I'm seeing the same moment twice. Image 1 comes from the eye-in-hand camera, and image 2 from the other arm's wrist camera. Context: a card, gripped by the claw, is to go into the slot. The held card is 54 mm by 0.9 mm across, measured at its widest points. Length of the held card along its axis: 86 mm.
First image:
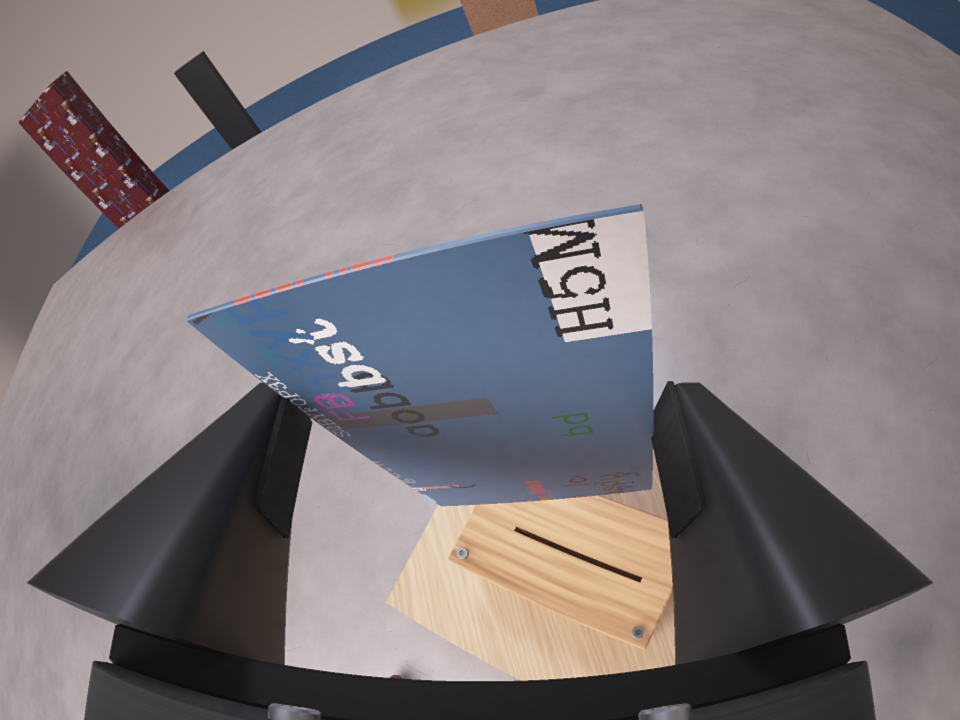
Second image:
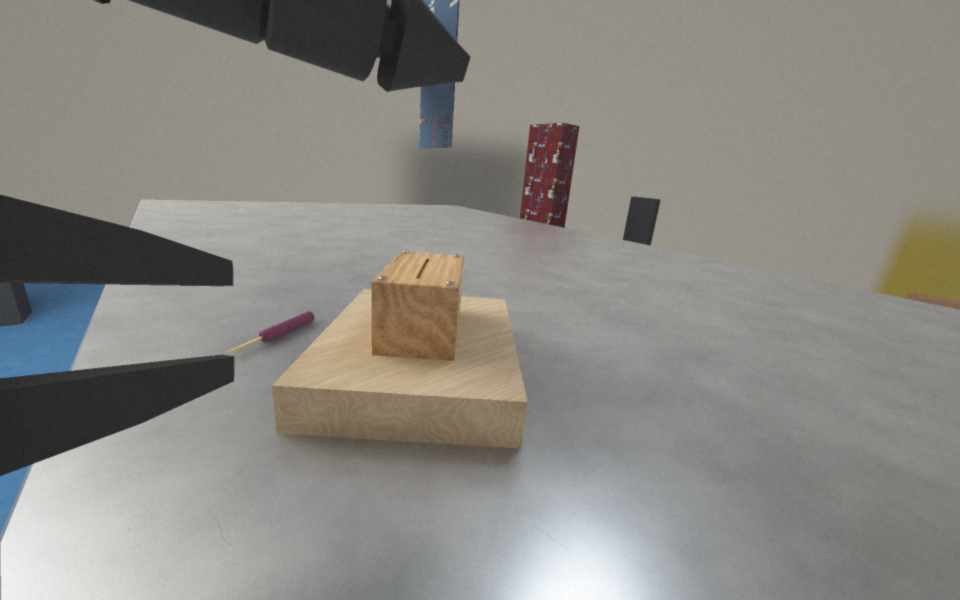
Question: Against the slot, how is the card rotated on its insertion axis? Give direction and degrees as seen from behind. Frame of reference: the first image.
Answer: Anticlockwise 26°
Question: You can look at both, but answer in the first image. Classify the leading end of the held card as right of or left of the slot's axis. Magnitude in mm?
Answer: 1.9 mm right
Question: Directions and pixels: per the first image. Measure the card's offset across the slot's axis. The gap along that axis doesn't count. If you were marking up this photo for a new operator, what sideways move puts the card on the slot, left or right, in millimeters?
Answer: Left, 1.9 mm
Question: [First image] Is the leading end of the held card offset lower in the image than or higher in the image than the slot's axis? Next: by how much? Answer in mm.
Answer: 3.3 mm higher
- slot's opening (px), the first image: [576, 554]
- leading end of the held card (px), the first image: [542, 499]
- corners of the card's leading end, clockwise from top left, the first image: [446, 503], [646, 486], [646, 490], [446, 506]
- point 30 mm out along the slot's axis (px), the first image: [564, 542]
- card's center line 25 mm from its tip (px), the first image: [517, 468]
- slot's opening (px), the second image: [423, 267]
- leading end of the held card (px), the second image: [433, 148]
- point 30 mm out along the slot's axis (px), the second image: [424, 222]
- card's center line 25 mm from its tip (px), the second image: [435, 102]
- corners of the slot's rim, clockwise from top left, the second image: [426, 258], [429, 259], [419, 278], [415, 278]
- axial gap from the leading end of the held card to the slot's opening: 75.1 mm
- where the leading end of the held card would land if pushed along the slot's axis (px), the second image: [428, 268]
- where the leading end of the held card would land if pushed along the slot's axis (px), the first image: [580, 545]
